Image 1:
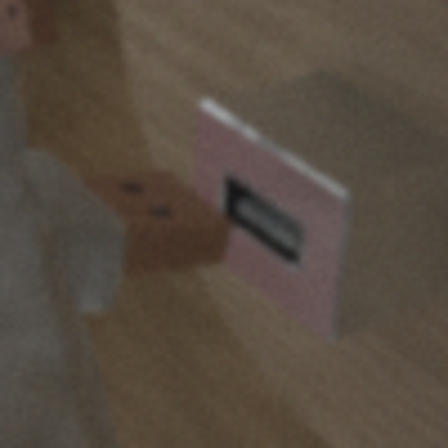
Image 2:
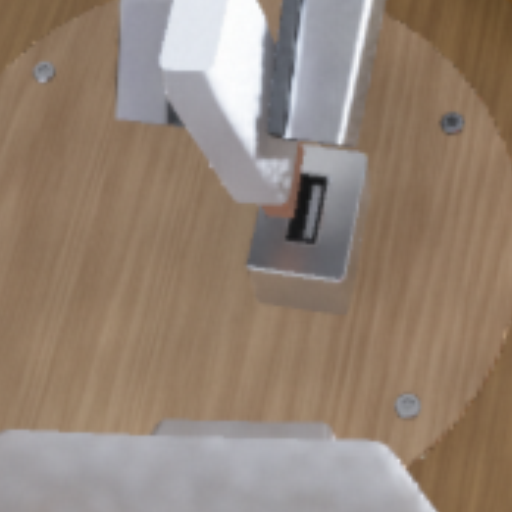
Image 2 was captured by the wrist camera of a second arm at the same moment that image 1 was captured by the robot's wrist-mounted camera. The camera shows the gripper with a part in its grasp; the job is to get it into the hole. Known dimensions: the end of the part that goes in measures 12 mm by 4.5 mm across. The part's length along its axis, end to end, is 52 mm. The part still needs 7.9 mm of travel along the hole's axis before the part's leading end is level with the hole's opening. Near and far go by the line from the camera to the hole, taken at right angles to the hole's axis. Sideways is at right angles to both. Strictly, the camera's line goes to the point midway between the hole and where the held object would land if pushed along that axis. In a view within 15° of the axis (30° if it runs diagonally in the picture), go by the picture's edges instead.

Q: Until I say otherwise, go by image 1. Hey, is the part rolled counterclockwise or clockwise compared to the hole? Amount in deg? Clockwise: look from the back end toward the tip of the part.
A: Counterclockwise, 1.1°

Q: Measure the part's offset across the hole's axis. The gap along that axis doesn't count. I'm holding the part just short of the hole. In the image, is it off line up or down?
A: up

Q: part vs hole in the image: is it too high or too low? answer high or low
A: high
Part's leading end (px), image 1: x=196, y=215
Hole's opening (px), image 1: x=261, y=220
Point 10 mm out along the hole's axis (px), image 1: x=173, y=246
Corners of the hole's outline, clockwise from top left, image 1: x=225, y=171, x=303, y=225, x=298, y=270, x=222, y=215
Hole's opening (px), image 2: x=307, y=208
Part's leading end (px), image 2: x=286, y=182
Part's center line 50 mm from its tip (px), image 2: x=200, y=27
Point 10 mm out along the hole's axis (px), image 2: x=302, y=181
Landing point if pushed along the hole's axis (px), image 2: x=290, y=204
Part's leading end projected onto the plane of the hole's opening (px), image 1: x=266, y=195
